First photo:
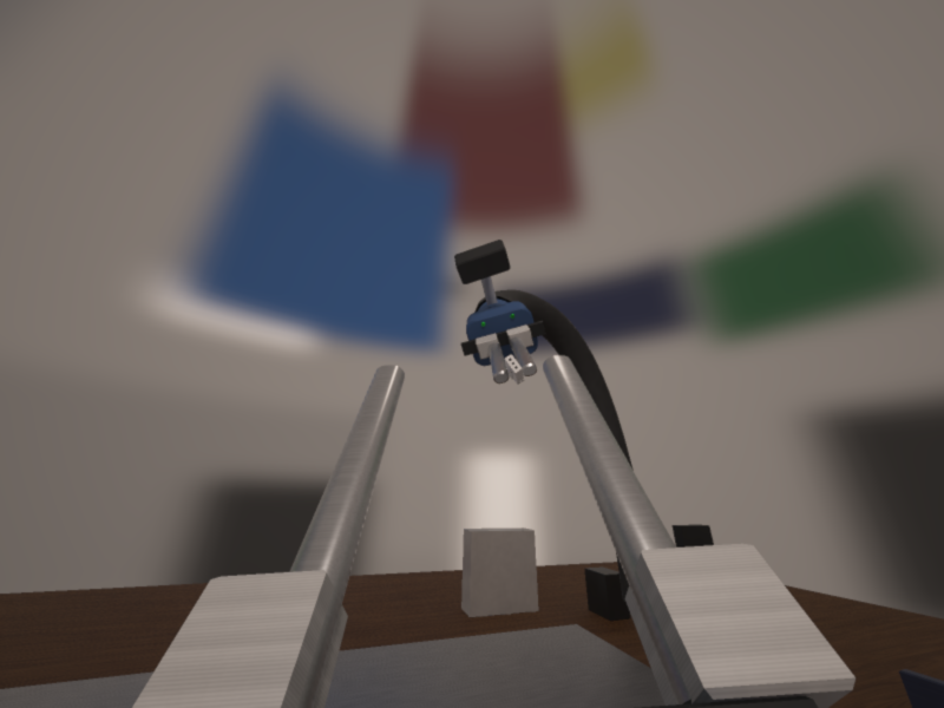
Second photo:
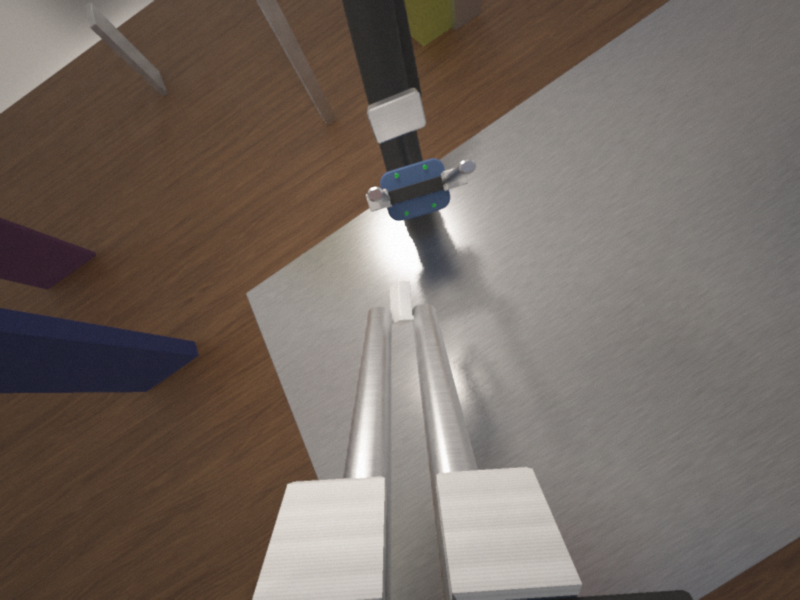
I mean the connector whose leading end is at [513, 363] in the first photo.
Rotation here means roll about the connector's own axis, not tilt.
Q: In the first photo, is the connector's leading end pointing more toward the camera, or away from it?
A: Toward
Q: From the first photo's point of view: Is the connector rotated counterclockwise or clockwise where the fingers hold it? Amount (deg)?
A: Counterclockwise, 19°
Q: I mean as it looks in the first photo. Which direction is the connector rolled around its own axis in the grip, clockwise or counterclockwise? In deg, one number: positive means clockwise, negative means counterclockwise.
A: -19
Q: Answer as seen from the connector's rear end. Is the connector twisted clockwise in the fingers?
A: Yes
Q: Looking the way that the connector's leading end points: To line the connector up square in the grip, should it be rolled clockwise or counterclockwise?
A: Counterclockwise
